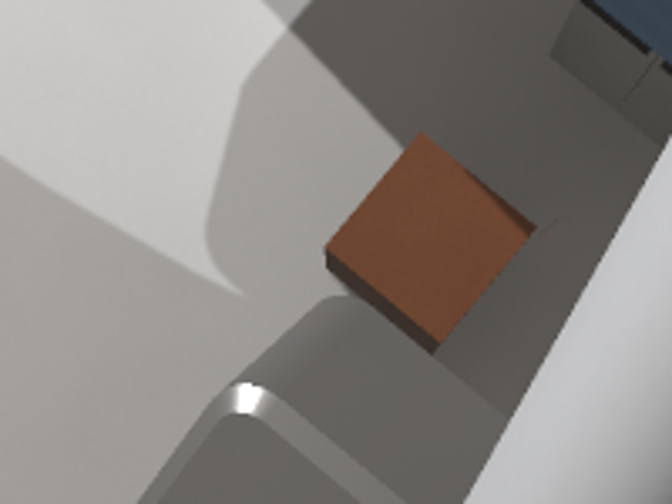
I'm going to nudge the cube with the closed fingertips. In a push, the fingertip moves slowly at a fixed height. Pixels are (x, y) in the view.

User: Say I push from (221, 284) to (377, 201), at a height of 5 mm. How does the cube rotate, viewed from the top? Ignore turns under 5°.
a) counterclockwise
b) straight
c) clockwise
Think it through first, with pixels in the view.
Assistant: In the view, it goes mostly right.
The center of mass is at (426, 249). Projected to the push's height, it's at (424, 255).
The push's line passes above the center of mass.
Pushing right, above the center of mass, turns it clockwise.
Answer: c
